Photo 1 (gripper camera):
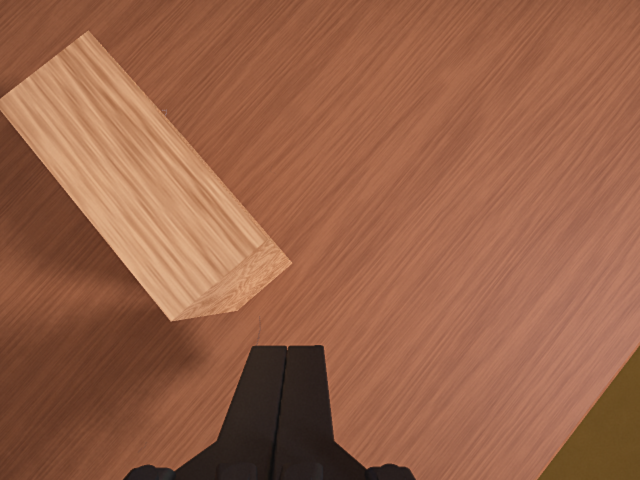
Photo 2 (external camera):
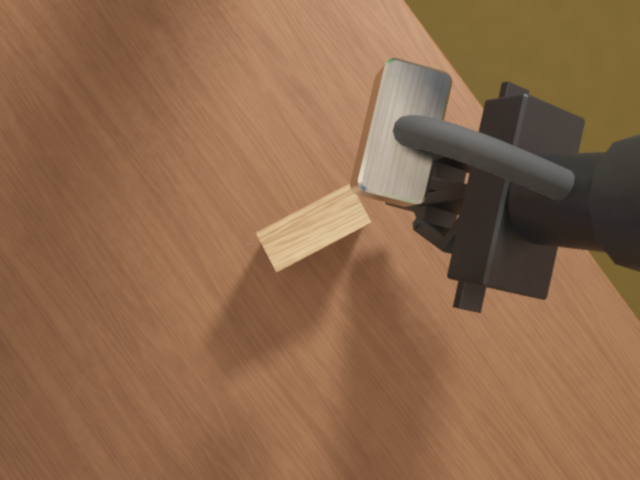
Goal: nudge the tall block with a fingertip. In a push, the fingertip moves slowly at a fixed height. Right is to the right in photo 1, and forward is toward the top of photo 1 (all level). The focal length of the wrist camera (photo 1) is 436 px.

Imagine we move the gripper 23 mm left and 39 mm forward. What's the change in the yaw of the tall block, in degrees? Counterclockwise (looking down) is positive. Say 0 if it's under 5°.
0

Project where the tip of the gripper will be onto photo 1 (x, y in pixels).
(205, 237)
